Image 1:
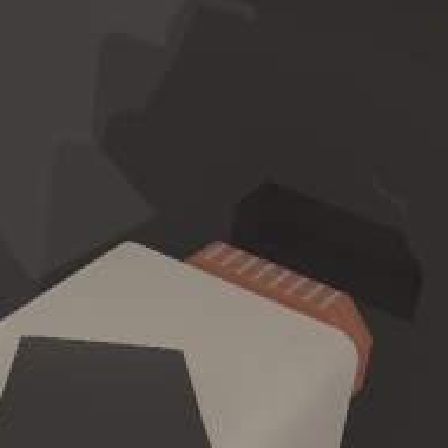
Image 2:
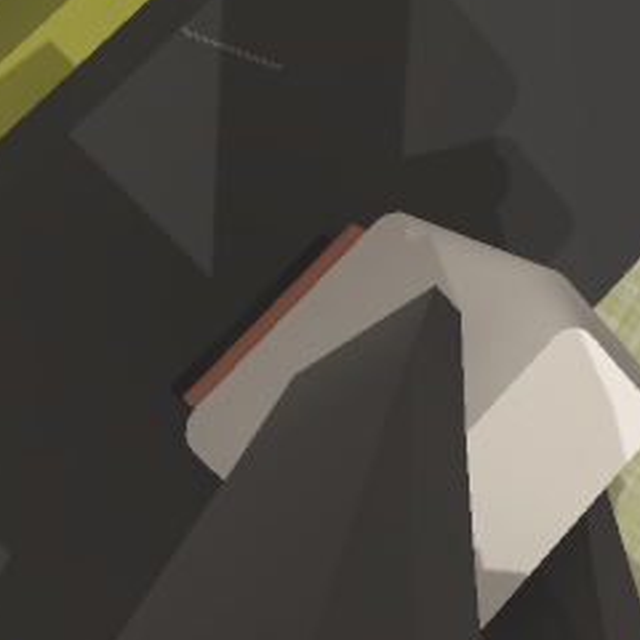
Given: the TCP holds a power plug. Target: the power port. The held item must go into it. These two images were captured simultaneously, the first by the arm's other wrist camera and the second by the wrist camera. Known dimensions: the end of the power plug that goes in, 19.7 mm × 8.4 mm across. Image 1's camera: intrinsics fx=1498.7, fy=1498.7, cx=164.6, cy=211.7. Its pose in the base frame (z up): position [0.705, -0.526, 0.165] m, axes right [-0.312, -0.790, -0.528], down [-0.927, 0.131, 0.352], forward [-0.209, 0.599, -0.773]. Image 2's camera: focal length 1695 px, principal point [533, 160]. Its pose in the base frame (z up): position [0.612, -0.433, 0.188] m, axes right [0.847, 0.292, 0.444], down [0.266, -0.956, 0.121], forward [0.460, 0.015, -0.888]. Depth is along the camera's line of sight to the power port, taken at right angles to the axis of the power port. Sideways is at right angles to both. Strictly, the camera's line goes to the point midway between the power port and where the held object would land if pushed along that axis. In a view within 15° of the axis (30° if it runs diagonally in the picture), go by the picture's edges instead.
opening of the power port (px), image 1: [326, 245]
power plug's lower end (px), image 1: [276, 305]
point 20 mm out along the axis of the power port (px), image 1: [222, 332]
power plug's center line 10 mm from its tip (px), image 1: [221, 350]
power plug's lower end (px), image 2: [300, 341]
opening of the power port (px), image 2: [283, 337]
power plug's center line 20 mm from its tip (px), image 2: [392, 401]
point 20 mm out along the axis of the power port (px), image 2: [364, 392]
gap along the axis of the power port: 9.2 mm
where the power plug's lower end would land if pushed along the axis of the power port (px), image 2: [266, 319]
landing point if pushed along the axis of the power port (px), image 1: [321, 267]
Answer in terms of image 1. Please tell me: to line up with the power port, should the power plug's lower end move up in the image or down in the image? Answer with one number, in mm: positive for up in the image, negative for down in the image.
1.3
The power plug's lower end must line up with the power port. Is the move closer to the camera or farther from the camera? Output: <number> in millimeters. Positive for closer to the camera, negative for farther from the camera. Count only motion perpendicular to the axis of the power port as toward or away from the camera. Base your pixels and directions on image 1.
2.1
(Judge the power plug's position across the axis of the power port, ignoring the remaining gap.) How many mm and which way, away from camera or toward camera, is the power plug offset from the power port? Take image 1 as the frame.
2.1 mm away from the camera.
